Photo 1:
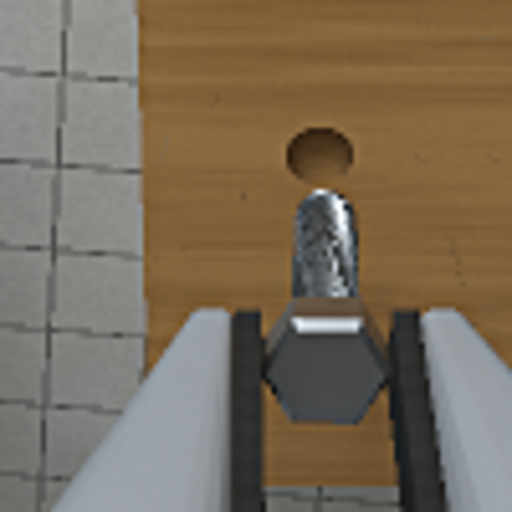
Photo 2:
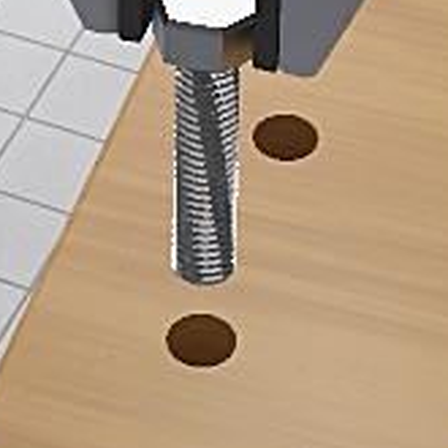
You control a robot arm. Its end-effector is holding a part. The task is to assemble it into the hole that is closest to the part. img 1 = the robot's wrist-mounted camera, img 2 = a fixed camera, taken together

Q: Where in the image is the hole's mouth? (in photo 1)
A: (319, 156)

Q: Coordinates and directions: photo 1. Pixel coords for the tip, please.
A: (325, 217)

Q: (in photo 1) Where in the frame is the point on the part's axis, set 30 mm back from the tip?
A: (325, 375)

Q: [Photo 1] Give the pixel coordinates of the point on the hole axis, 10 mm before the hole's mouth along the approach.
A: (323, 212)

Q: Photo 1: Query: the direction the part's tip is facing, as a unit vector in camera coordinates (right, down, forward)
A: [0.05, -0.33, 0.94]

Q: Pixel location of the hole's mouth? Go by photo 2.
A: (201, 340)

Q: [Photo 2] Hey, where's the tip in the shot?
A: (203, 268)

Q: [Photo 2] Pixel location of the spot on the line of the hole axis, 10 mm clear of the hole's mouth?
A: (202, 271)

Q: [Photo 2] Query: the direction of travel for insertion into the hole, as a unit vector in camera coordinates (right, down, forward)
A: [0.06, 0.73, 0.68]

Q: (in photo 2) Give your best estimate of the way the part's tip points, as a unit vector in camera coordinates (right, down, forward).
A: [0.04, 0.84, 0.55]

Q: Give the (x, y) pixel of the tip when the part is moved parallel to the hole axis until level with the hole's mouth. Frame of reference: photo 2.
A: (202, 342)

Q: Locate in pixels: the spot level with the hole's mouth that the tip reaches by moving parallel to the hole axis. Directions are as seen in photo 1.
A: (321, 157)

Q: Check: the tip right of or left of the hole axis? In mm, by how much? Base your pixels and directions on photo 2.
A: 0 mm

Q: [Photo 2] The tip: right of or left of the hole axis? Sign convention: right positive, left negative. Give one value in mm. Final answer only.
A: 0

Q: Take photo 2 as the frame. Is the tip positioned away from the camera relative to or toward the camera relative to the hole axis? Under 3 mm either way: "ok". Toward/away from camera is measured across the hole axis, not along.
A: ok

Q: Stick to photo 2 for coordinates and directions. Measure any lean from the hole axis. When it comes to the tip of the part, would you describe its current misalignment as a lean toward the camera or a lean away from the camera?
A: Toward
